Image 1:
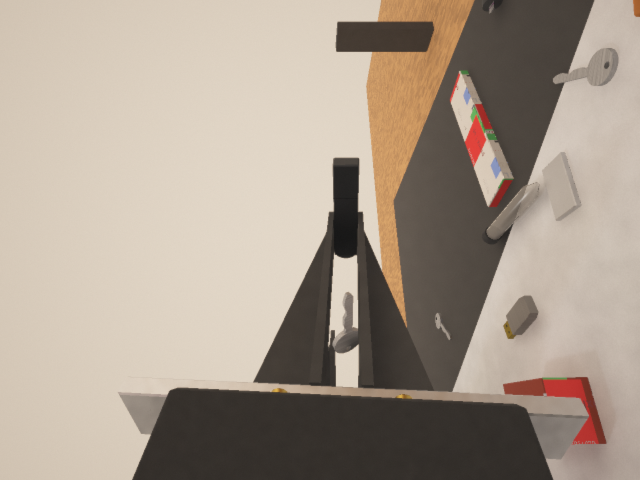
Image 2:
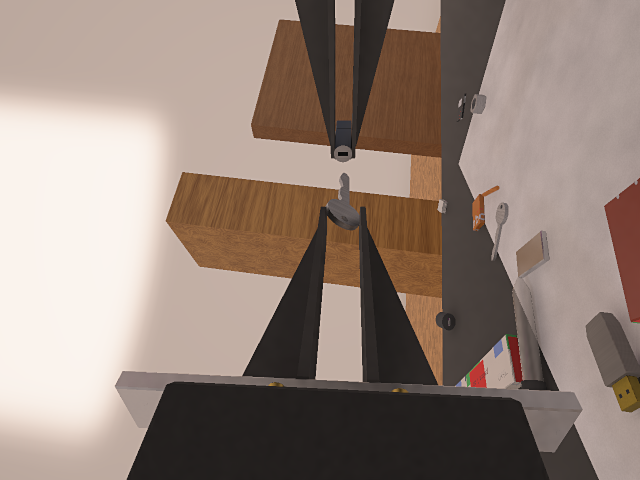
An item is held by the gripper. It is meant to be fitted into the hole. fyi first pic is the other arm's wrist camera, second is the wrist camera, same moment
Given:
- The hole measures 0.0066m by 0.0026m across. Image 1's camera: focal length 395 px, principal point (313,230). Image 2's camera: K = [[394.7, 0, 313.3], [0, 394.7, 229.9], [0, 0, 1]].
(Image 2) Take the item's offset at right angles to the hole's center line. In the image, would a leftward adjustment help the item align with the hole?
Yes
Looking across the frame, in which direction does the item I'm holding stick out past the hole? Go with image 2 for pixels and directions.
To the right.
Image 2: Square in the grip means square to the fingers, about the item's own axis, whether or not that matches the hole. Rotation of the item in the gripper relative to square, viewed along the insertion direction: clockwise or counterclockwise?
Clockwise
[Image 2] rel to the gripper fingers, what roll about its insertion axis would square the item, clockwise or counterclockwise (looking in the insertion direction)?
counterclockwise
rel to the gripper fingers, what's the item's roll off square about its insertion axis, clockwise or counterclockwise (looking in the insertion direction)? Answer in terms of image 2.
clockwise
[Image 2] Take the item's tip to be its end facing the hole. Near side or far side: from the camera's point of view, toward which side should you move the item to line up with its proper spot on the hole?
Far side
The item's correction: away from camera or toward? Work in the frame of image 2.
Away from the camera.
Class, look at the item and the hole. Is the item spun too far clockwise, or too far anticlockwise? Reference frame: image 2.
clockwise
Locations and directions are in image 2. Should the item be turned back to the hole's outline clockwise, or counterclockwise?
counterclockwise
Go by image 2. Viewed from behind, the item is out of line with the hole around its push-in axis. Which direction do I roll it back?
Counterclockwise
